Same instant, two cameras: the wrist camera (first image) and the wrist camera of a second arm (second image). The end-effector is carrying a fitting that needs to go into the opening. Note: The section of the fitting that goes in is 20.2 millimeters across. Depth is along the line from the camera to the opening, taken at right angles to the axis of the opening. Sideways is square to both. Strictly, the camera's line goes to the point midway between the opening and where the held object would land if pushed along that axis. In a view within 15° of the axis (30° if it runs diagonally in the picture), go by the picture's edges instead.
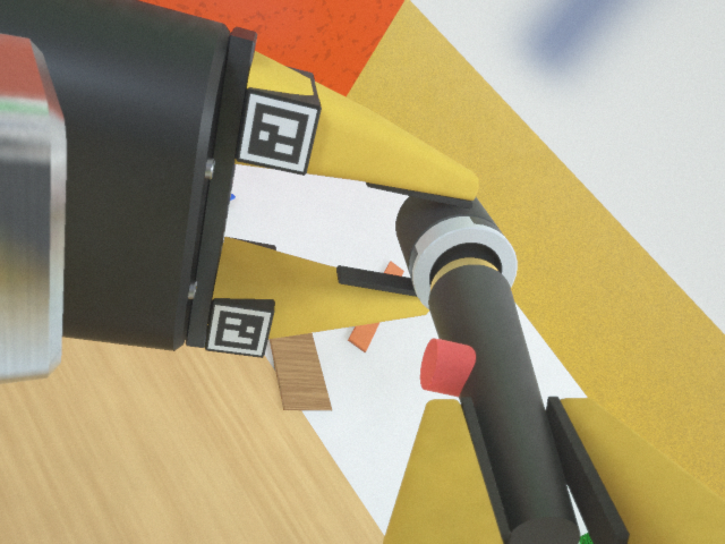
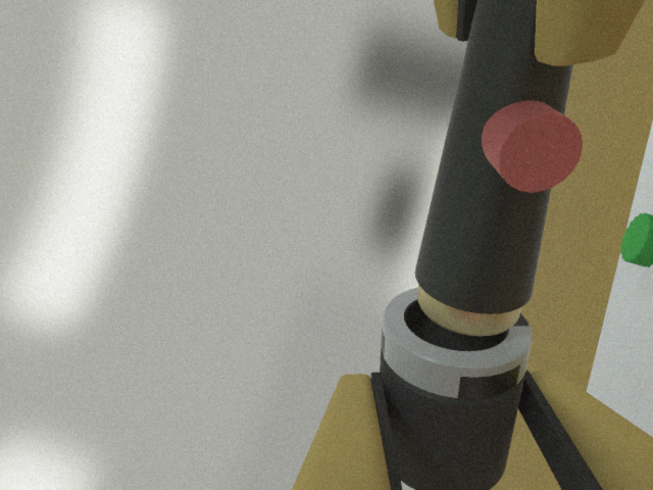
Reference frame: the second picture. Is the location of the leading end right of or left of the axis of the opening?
right

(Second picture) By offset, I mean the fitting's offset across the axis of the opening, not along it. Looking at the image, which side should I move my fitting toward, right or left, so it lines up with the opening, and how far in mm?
Left, 2 mm

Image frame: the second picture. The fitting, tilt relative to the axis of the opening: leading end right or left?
left

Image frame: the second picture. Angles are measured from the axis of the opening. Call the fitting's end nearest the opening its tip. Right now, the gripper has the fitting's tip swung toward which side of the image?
Left

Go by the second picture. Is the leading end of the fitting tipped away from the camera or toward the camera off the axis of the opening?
away

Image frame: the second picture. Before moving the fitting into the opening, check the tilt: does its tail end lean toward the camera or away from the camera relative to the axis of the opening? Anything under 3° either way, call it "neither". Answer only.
toward

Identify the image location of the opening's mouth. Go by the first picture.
(465, 275)

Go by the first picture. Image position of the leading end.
(466, 287)

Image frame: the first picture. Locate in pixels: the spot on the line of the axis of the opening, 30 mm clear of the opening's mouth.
(498, 340)

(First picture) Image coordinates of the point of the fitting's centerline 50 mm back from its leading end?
(507, 420)

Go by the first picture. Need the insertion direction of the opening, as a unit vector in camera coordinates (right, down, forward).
[-0.10, -0.50, 0.86]

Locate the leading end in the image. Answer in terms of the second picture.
(466, 304)

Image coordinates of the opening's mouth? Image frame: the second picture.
(455, 319)

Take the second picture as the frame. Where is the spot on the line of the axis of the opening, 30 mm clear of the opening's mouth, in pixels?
(472, 180)

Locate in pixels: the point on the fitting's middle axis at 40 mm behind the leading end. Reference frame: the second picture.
(507, 106)

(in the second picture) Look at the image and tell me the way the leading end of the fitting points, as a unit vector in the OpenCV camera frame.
[-0.02, 0.86, 0.51]

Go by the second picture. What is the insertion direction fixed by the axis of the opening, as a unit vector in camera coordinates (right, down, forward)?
[0.01, 0.91, 0.42]

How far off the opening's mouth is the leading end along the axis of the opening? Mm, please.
4 mm

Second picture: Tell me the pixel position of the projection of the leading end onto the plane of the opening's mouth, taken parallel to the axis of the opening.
(464, 320)

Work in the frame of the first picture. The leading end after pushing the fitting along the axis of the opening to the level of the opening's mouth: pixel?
(462, 280)
